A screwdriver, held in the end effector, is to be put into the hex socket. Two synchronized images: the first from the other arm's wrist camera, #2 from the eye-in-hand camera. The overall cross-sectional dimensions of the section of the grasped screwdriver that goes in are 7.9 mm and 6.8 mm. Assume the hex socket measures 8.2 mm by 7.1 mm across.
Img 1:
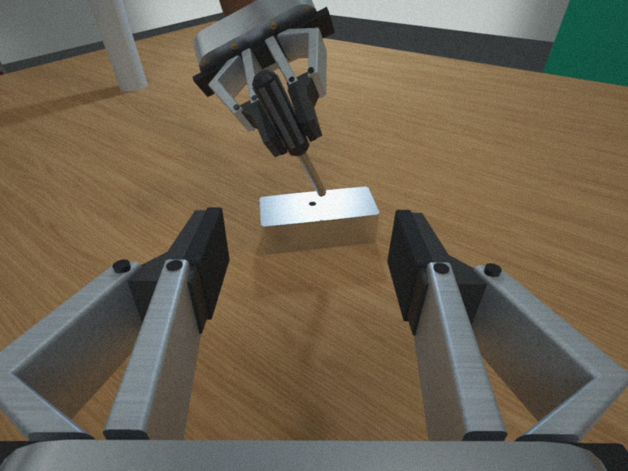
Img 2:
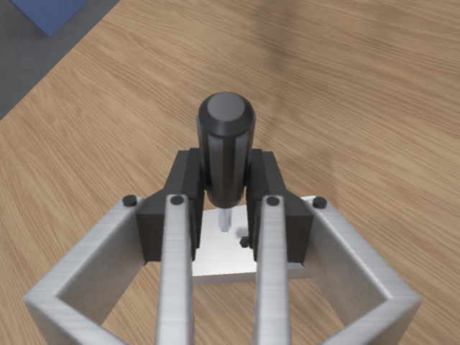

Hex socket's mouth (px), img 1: (312, 203)
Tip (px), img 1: (322, 194)
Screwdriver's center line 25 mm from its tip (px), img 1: (311, 171)
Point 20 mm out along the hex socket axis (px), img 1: (311, 184)
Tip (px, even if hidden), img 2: (224, 226)
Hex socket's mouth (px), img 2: (245, 242)
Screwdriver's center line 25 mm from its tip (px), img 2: (225, 210)
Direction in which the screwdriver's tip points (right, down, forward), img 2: [-0.02, 0.48, 0.88]
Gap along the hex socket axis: 13.4 mm
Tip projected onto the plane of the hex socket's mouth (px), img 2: (232, 232)
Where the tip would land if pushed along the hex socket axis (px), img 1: (322, 207)

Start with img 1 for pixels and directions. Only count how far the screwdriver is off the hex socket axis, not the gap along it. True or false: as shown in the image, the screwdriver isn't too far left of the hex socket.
True

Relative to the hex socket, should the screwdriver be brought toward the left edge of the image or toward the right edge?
It should be brought toward the left edge.

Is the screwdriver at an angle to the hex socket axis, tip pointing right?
Yes

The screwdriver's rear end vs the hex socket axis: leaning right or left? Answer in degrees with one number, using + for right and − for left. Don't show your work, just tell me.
-21

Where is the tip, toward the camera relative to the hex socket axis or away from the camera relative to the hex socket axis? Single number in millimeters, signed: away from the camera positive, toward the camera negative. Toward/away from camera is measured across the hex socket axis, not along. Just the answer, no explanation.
-5.3

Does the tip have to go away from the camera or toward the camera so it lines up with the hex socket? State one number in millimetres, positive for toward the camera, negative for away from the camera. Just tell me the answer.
-5.3

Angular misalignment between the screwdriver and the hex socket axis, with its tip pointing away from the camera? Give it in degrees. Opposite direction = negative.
4

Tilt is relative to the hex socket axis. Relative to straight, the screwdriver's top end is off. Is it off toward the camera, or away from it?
toward

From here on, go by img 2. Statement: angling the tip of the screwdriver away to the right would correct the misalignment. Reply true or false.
true

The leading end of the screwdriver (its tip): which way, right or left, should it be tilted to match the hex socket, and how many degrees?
Right, 22°

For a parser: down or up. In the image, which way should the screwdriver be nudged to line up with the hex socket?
down

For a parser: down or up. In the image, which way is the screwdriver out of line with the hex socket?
up
